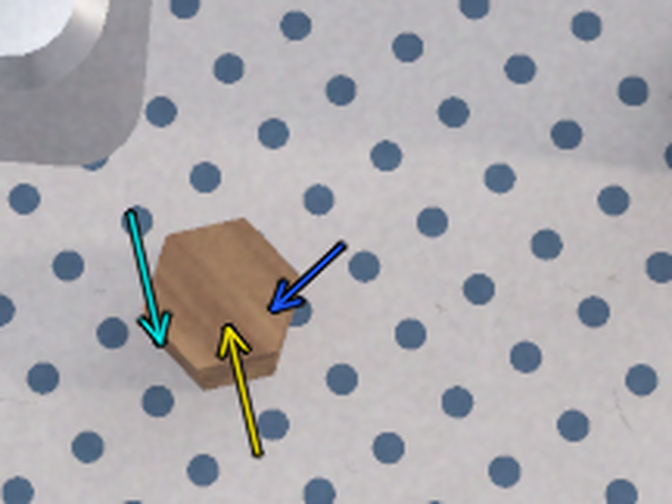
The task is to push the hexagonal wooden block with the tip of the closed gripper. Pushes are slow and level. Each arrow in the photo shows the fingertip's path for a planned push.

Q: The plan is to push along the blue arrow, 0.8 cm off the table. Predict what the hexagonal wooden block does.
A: It slides, and turns clockwise by about 25° (seen from above).
